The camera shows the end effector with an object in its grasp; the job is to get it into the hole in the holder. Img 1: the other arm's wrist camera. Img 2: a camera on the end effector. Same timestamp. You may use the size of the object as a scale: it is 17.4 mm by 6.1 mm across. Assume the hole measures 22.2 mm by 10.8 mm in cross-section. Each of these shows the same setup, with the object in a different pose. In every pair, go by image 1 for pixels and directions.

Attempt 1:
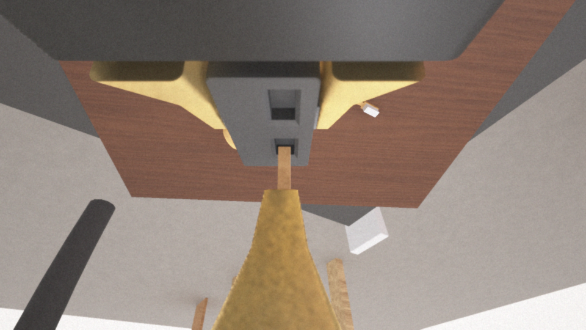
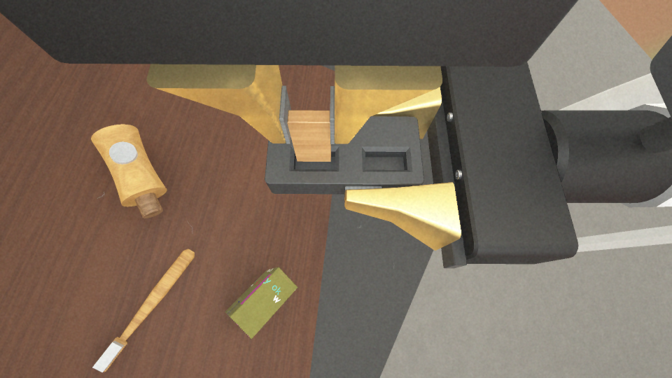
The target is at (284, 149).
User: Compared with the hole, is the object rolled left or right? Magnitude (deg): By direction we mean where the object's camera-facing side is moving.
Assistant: 0°
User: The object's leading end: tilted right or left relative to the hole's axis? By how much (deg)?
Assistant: 0°
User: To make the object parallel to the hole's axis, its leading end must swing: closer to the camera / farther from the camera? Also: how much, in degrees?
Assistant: 0°
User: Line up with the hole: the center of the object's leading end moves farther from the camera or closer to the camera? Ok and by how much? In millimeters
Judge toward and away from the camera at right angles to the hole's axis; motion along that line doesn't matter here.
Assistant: 0.0 mm
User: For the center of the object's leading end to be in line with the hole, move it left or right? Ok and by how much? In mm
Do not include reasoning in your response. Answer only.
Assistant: 0.0 mm
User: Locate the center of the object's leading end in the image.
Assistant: (284, 153)
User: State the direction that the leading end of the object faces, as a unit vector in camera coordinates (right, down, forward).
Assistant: [0.00, -0.93, 0.37]
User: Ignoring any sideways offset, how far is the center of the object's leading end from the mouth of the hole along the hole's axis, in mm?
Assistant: 2.3 mm

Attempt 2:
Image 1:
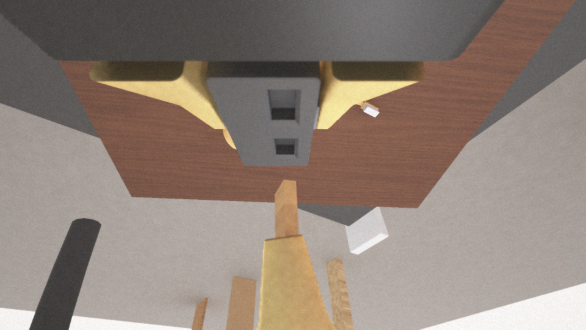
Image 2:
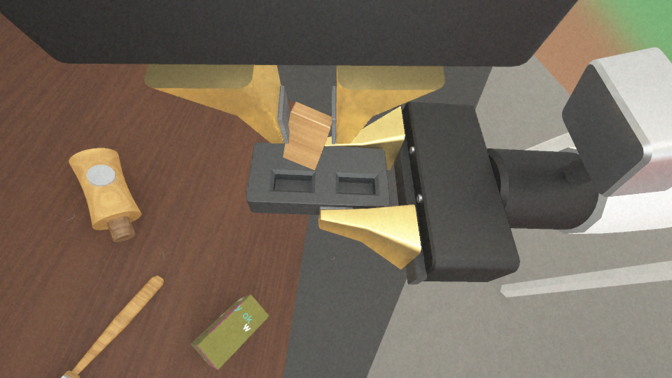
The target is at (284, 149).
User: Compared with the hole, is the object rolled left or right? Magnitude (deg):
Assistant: Right, 18°
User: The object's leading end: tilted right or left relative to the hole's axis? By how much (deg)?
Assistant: Left, 2°
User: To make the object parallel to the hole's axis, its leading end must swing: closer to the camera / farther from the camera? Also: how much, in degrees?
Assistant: Closer, 9°
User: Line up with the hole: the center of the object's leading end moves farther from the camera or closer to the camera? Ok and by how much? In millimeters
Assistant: Farther, 4.9 mm
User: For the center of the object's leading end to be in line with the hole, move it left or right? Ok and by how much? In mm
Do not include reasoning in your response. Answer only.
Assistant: Left, 0.2 mm
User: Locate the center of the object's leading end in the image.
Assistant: (284, 187)
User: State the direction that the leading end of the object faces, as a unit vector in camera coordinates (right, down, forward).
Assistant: [-0.04, -0.86, 0.50]
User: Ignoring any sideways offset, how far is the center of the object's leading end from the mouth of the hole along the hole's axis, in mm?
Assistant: 23.3 mm

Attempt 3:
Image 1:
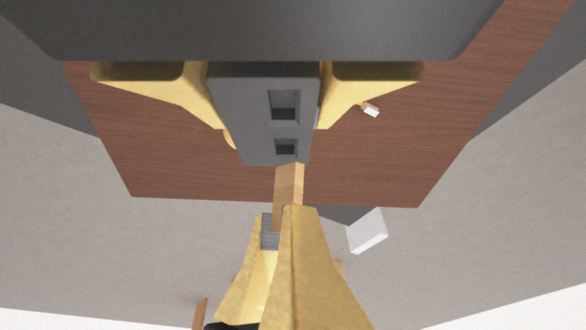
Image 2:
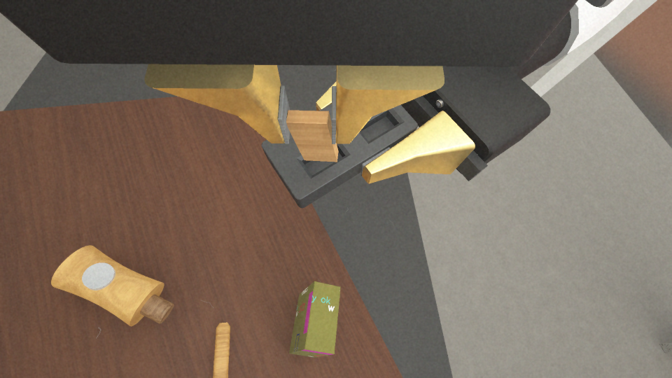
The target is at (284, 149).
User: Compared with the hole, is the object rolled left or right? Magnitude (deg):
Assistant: Right, 40°
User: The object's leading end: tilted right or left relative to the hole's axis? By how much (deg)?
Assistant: Right, 4°
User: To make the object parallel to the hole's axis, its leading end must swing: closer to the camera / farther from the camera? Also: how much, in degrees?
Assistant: Farther, 6°
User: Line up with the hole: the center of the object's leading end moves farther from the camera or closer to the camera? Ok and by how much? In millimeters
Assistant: Closer, 2.8 mm
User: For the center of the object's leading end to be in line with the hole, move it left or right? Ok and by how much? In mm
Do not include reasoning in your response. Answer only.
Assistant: Left, 2.9 mm
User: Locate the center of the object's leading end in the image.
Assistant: (289, 165)
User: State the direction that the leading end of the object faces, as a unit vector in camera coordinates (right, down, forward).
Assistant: [0.07, -0.96, 0.26]
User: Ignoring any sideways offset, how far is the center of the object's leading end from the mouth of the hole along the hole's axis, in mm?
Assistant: 8.1 mm

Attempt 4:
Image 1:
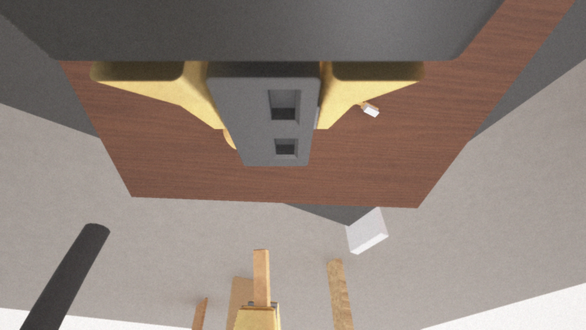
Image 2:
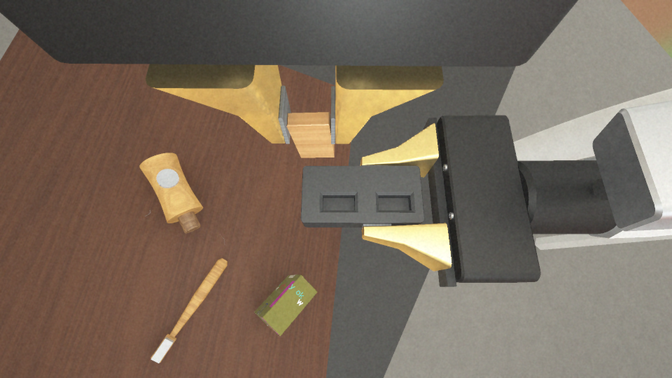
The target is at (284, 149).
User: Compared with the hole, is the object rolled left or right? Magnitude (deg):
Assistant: 0°
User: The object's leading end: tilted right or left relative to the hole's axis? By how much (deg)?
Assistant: Left, 4°
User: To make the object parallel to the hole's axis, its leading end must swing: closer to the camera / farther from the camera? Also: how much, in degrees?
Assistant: Farther, 2°
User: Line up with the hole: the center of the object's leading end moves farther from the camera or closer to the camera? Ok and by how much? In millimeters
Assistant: Closer, 11.8 mm
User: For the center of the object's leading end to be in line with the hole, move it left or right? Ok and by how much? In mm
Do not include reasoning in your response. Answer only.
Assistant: Right, 11.1 mm
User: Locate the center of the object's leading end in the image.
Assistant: (261, 249)
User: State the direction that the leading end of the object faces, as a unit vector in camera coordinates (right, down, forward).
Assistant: [-0.07, -0.94, 0.33]
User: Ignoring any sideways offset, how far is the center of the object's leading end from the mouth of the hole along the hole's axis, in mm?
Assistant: 52.1 mm

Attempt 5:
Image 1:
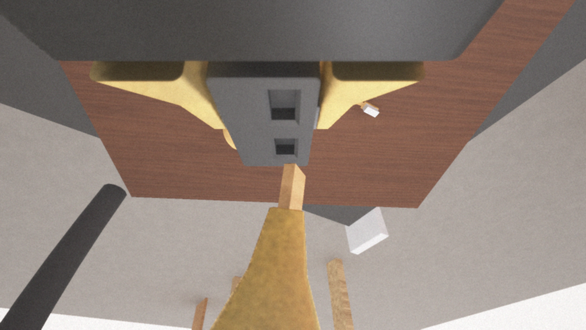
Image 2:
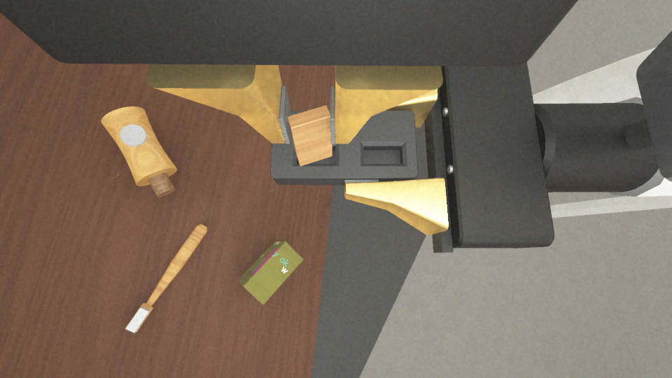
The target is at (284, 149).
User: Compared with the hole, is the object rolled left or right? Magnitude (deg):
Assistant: Left, 20°
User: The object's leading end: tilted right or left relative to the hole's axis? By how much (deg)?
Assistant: Right, 7°
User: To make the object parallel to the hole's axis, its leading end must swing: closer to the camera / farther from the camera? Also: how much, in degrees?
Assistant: Closer, 1°
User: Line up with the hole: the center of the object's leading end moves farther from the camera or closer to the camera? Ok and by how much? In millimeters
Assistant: Farther, 0.3 mm
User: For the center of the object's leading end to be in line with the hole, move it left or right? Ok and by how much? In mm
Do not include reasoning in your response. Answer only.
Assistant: Left, 6.0 mm
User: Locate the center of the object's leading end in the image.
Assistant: (295, 169)
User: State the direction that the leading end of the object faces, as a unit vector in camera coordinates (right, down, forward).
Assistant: [0.13, -0.91, 0.38]
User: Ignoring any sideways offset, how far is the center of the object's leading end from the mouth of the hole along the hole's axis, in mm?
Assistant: 12.0 mm

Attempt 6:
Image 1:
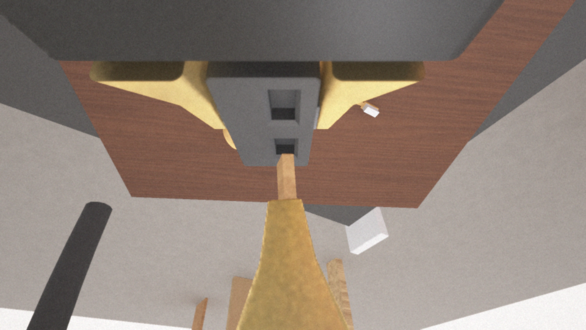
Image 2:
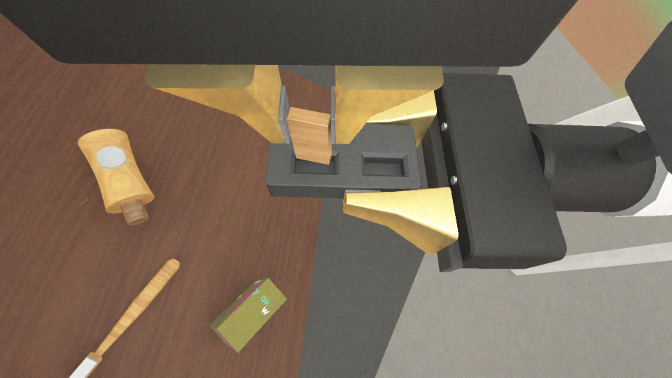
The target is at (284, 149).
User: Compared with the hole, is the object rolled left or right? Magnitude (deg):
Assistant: Right, 12°
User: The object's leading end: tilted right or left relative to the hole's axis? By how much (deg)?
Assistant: Left, 4°
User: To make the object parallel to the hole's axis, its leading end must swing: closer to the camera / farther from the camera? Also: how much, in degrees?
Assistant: Farther, 3°
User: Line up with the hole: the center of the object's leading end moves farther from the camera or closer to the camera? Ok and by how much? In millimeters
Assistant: Closer, 0.6 mm
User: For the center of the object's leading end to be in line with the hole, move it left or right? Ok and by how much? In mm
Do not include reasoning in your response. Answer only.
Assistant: 0.0 mm
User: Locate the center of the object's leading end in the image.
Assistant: (284, 159)
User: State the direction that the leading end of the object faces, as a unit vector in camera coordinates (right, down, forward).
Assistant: [-0.06, -0.95, 0.31]
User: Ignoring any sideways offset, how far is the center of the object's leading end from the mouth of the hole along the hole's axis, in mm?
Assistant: 5.6 mm
